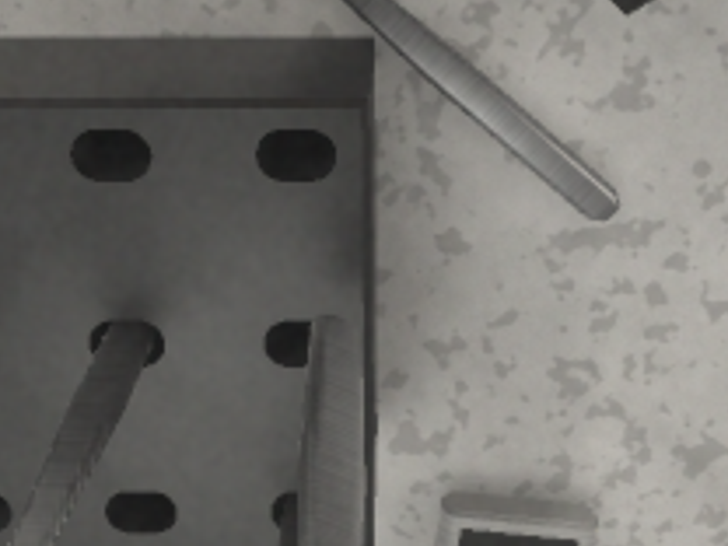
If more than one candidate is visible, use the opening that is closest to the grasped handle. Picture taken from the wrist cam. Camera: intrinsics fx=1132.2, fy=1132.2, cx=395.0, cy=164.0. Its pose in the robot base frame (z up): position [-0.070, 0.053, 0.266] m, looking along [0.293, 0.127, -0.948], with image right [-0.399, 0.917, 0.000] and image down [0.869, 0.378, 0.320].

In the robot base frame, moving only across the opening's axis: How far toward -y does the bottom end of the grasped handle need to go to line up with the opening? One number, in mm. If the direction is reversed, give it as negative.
3.4
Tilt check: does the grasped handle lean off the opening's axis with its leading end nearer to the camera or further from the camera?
further
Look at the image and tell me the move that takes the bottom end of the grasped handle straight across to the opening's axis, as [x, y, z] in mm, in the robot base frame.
[13.5, -3.4, 0.0]
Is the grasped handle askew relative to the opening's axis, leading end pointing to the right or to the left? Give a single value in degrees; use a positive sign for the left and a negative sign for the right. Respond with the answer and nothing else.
1
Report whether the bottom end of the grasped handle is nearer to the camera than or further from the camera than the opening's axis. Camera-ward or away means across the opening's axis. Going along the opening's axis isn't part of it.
nearer
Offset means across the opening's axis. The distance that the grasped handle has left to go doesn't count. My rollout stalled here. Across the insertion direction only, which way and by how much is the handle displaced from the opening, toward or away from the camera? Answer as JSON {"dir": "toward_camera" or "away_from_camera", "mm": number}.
{"dir": "toward_camera", "mm": 12.1}
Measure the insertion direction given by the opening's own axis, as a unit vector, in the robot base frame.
[0.00, 0.00, -1.00]
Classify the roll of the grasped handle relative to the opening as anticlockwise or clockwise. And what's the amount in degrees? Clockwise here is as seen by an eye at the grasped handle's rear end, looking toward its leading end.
clockwise, 26°
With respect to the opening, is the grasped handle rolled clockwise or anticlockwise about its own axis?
clockwise
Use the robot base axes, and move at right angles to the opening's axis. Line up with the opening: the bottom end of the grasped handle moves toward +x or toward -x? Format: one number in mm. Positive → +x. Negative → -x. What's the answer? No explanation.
13.5
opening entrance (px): (301, 344)
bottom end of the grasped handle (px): (336, 324)
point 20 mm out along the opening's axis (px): (294, 390)
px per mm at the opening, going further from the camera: 4.1
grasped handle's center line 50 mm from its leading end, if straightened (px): (321, 462)
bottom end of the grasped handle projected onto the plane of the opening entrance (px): (339, 298)
